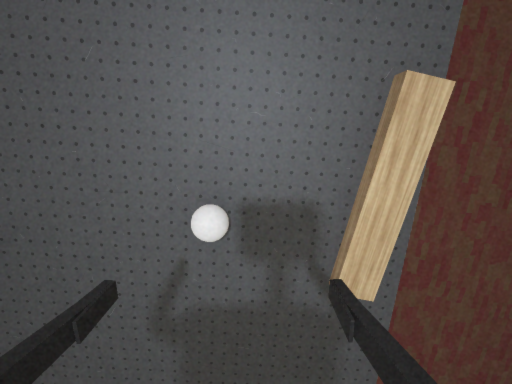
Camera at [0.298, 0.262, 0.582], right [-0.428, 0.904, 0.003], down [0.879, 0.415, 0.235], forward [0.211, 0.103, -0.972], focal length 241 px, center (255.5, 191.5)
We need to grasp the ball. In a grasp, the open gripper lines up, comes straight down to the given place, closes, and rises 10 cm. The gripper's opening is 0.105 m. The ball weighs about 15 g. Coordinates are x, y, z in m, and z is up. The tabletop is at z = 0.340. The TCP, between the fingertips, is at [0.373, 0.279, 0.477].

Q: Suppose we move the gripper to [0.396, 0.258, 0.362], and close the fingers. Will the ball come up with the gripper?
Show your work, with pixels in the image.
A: Open fingertips: [154, 225] and [262, 225]
Their height above the table: 0.022 m
Way in: clear.
The fingers overlap it by 0.015 m from their tips.
Width at the pads: 0.034 m
Once gripped, the pads press on it about 10° from head-on.
Weight: about 15 g
Center of mass: [210, 222], 0.001 m horizontally from the middle of where it's gripped
The pads can hold that.
Answer: Yes.

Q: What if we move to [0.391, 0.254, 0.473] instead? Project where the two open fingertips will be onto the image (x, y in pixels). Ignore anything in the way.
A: [64, 295] and [267, 294]

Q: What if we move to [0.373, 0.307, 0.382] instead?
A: [207, 234] and [324, 233]
